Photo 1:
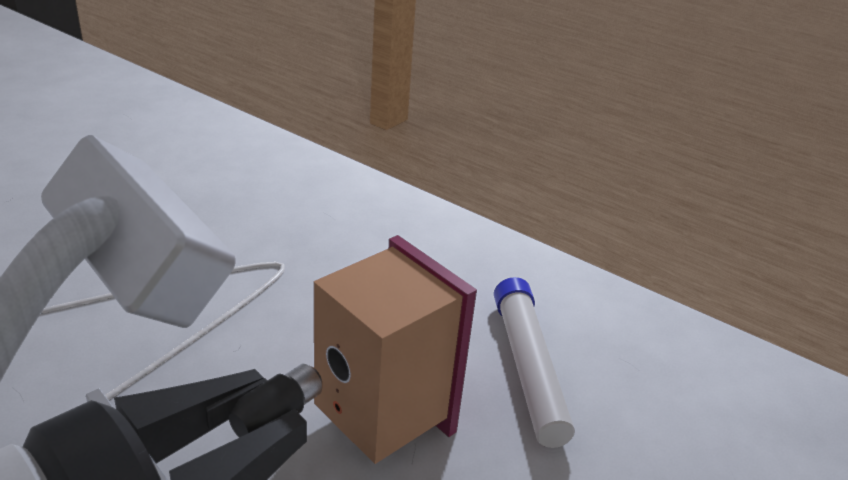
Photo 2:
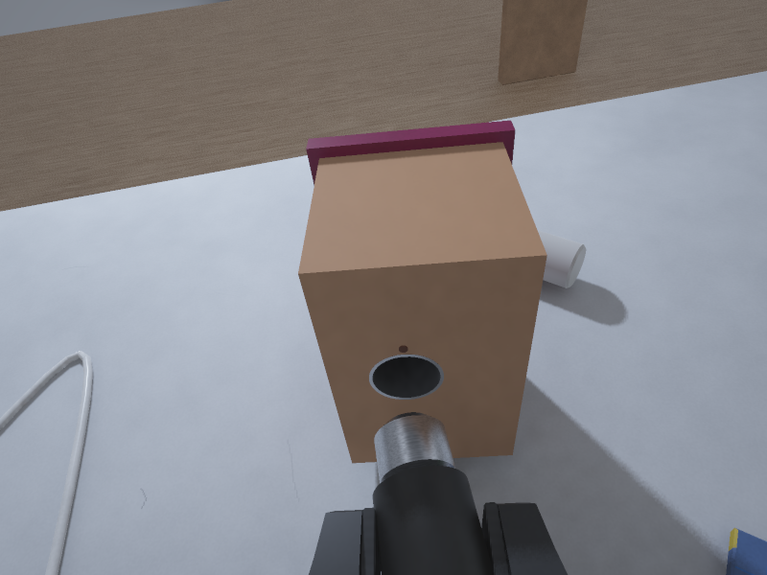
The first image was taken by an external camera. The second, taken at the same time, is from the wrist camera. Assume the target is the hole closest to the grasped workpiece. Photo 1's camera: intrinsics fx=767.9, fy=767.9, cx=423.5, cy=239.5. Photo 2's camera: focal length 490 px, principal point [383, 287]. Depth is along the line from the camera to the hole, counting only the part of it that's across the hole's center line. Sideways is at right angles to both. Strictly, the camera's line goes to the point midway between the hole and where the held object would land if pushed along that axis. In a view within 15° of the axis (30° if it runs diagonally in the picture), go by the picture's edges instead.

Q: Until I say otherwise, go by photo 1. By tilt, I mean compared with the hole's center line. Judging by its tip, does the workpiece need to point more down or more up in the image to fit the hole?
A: down
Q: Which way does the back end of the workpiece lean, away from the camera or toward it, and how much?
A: Toward the camera, 5 degrees.
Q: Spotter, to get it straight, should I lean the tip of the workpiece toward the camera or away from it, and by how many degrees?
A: Toward the camera, 5°
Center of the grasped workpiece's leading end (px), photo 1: [313, 376]
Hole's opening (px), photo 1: [338, 364]
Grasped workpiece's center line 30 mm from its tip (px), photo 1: [257, 414]
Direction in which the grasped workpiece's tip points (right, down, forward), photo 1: [0.64, -0.38, 0.67]
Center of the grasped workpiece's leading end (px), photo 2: [408, 426]
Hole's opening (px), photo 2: [406, 378]
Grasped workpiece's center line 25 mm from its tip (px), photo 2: [432, 551]
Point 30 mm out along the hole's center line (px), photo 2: [412, 510]
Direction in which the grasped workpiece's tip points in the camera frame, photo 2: [-0.13, -0.66, 0.74]
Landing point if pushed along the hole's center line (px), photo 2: [405, 377]
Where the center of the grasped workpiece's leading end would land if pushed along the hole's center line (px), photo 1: [338, 364]
